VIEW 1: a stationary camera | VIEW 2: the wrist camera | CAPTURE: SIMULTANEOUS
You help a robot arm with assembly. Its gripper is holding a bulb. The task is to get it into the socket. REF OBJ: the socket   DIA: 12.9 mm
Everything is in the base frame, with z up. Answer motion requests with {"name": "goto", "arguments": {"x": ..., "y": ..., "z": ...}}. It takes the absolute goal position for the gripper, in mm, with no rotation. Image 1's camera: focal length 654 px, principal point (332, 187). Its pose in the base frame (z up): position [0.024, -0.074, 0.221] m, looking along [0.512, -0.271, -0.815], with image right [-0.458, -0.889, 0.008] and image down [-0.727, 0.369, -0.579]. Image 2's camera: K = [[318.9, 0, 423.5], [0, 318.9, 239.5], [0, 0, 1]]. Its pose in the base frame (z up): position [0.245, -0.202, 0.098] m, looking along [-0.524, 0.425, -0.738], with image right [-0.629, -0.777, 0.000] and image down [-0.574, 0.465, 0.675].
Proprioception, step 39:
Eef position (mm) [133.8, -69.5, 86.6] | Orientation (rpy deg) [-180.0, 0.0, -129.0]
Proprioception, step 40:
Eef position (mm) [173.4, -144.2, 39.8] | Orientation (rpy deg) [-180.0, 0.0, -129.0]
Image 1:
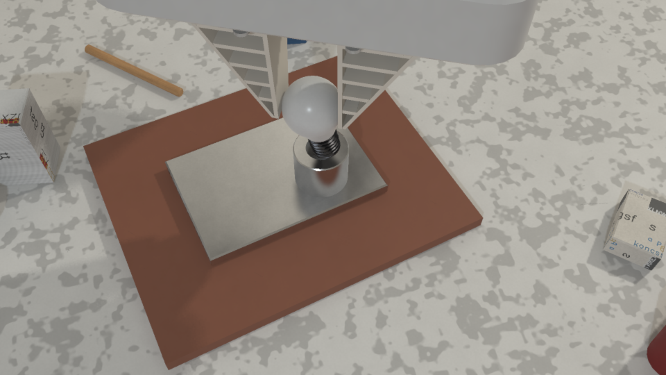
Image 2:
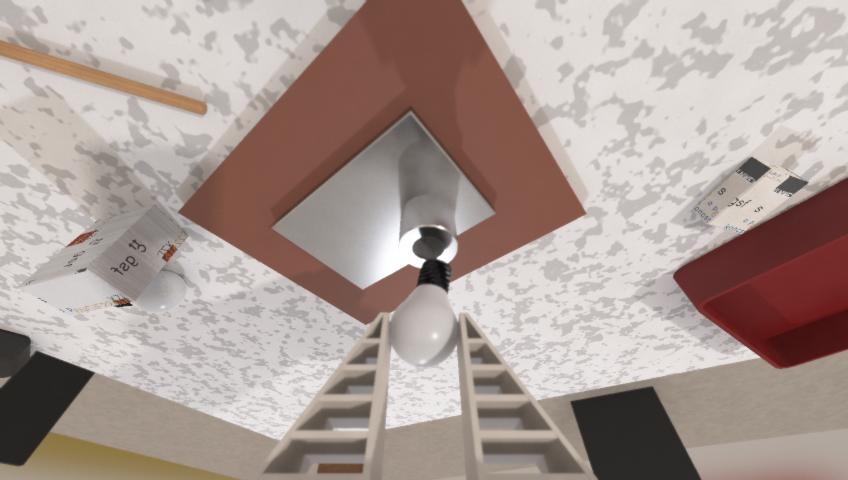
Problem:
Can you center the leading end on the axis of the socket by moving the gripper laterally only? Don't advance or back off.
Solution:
{"name": "goto", "arguments": {"x": 178.6, "y": -144.2, "z": 39.8}}
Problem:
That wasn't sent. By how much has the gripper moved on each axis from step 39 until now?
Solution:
[39.6, -74.7, -46.8]
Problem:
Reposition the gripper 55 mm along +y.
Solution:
{"name": "goto", "arguments": {"x": 173.4, "y": -89.2, "z": 39.8}}
